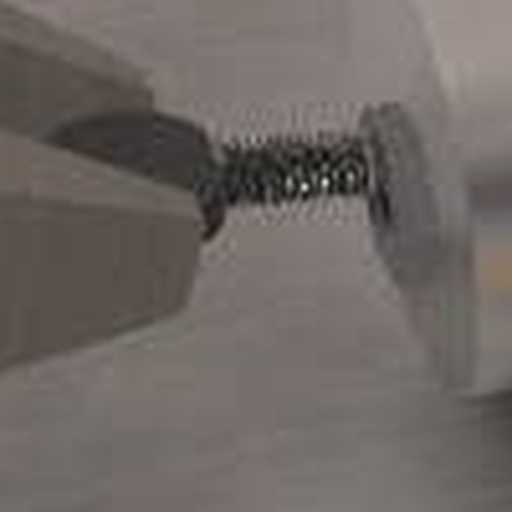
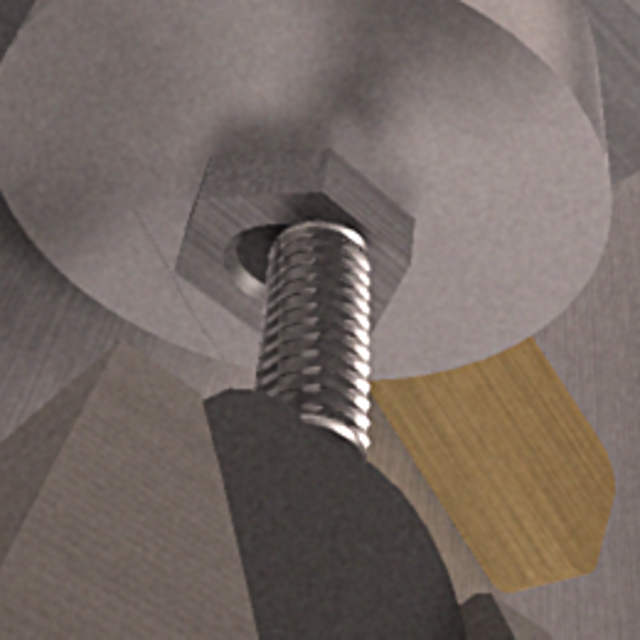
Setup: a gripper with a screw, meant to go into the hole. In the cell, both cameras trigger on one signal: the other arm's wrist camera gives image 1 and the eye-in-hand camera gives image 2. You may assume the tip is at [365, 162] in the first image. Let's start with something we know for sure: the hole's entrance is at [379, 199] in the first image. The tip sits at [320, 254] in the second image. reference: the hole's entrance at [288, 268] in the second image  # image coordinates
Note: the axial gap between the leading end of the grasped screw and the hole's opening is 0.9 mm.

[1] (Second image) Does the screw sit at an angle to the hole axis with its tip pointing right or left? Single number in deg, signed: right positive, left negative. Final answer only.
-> -4
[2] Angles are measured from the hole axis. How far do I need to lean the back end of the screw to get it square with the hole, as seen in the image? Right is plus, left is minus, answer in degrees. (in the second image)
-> -4°
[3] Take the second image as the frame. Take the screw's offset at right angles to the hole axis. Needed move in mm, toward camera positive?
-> -3.8 mm
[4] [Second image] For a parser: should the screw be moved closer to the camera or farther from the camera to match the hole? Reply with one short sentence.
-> It should be moved farther from the camera.
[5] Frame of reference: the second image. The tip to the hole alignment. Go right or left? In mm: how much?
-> Left, 2.3 mm
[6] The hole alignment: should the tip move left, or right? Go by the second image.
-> Left
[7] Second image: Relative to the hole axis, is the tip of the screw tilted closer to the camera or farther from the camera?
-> Farther
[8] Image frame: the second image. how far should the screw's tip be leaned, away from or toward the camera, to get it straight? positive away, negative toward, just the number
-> -6°
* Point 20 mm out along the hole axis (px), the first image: [199, 236]
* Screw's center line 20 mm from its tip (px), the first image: [182, 177]
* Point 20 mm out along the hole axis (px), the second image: [236, 528]
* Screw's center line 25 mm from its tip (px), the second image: [297, 597]
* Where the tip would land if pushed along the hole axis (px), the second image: [322, 244]
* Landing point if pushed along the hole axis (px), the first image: [373, 161]
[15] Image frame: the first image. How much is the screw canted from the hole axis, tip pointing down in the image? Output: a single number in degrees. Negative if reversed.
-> 7
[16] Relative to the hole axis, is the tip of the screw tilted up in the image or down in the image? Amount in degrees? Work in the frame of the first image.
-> Down, 7 deg
